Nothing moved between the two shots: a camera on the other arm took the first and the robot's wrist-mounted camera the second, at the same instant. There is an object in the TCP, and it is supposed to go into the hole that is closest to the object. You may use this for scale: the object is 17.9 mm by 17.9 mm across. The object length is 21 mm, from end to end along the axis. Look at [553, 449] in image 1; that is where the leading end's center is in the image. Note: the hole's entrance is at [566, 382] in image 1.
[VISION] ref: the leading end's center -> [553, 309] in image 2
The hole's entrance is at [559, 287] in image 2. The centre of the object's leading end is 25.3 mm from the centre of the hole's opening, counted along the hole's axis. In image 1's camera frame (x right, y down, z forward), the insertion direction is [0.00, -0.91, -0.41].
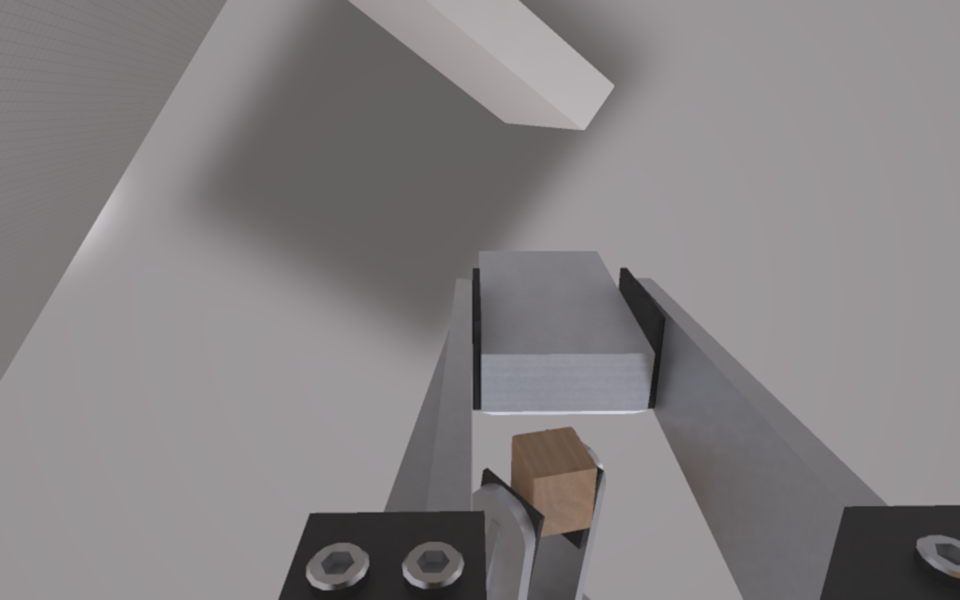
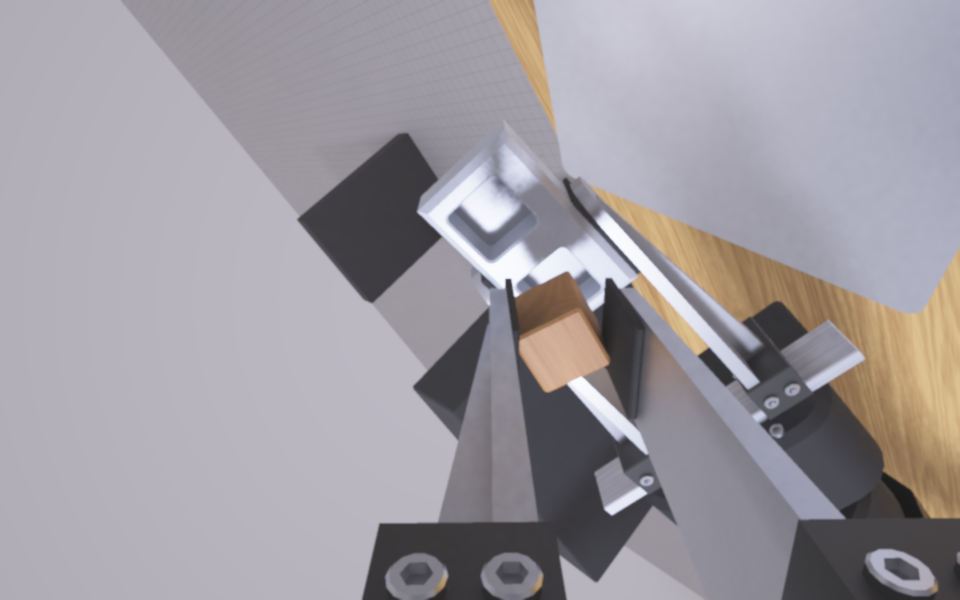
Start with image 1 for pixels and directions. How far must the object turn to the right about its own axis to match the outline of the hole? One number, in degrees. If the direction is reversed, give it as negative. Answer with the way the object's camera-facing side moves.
-13
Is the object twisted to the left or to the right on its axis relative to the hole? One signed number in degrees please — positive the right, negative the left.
13
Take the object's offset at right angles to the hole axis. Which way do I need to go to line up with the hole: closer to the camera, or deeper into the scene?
Closer to the camera.
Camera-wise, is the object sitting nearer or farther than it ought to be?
farther
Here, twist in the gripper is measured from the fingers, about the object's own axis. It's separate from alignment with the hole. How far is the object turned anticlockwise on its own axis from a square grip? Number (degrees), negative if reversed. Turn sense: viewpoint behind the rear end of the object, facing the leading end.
30
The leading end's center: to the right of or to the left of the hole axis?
Left
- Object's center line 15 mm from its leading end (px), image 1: [550, 493]
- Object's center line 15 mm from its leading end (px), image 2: [559, 339]
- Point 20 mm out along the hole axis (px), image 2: [567, 320]
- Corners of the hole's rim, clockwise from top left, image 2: [514, 286], [563, 246], [603, 288], [555, 326]
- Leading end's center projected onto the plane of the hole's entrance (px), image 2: [544, 269]
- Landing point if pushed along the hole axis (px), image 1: [558, 365]
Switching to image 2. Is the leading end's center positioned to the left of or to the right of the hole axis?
Left
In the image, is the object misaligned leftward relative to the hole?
Yes
